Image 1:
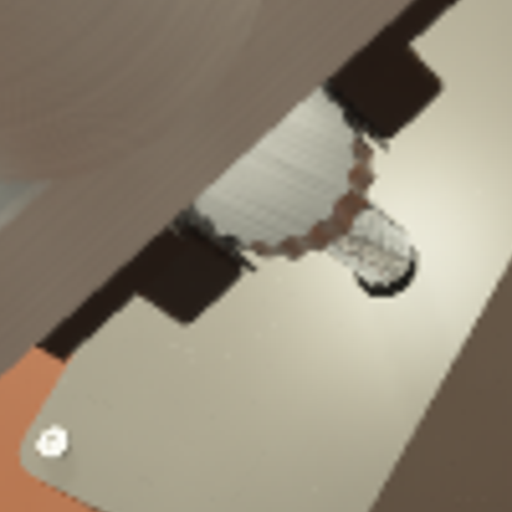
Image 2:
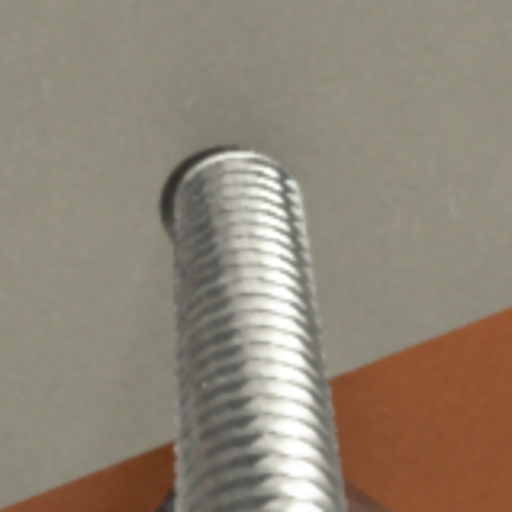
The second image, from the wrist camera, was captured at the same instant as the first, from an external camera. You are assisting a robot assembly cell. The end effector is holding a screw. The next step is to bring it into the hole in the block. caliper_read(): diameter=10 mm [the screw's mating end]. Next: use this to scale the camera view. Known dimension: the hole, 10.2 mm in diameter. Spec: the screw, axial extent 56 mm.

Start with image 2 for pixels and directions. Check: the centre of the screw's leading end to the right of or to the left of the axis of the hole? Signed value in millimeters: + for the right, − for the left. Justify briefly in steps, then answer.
Leading end at [237, 202], hole at [225, 206]
Gap along the axis ≈ 1.7 mm
Pushed straight in, it lands at [237, 192]
Its miss has a component of 12.2 px to the right
Scale that way ≈ 13.02 px/mm
Offset = 12.2 / 13.02 = 0.9 mm
So: 0.9

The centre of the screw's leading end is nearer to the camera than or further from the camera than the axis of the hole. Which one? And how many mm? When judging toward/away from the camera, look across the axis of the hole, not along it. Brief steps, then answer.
Image 2: leading end at [237, 202], hole at [225, 206]
Image 1: leading end at [382, 253], hole at [386, 266]
Let g be the gap along the axis, d the offset away from image 2's camera, and s the offset to the right in image 2
s ≈ 0.9 mm
In image 2 it looks -0.3 mm out along the axis: 0.45 g + 0.89 d - 0.01 s = -0.3
In image 1 it looks 1.7 mm out along the axis: 0.47 g - 0.88 d - 0.07 s = 1.7
Solving: g = 1.6 mm, d = -1.1 mm
So: nearer, 1.1 mm

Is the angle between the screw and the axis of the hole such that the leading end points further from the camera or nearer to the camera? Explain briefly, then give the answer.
Leading end at [237, 202]
30 mm back along its center line: [259, 493]
If it were straight, that would be at [258, 438]
The difference has a component of 58.2 px further from the camera
At about 14.46 px/mm, that's 58.2 / 14.46 = 4.0 mm
Its back end leans asin(4.0 / 30) = 8° that way, so its leading end points nearer to the camera
So: nearer

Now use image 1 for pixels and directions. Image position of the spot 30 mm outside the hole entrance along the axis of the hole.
[313, 200]

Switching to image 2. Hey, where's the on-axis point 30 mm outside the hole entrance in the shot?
[241, 439]

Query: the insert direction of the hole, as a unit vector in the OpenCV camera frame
[-0.04, -0.34, 0.94]

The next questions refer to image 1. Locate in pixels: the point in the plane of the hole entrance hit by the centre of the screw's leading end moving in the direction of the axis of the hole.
[386, 257]

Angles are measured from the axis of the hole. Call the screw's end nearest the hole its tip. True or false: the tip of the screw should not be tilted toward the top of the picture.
True
